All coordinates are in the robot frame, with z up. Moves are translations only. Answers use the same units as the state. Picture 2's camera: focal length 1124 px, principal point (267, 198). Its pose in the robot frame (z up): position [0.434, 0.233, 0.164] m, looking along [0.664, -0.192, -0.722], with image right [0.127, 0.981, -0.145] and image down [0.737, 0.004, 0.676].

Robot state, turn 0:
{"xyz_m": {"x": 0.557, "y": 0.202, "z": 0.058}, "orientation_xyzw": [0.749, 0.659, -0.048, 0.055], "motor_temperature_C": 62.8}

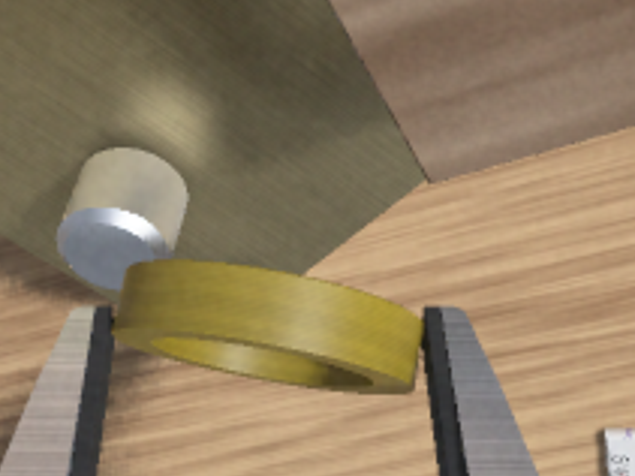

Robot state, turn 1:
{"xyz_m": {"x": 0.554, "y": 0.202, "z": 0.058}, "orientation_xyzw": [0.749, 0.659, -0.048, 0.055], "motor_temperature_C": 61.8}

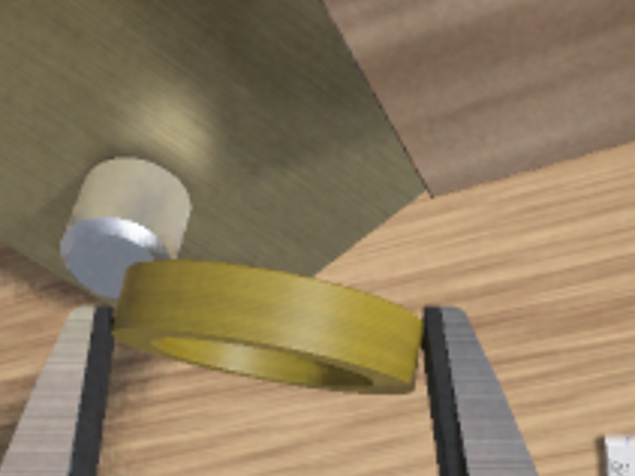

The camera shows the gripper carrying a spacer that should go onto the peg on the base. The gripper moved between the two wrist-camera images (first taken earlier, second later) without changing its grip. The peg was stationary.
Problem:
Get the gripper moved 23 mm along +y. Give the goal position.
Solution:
{"x": 0.554, "y": 0.225, "z": 0.058}
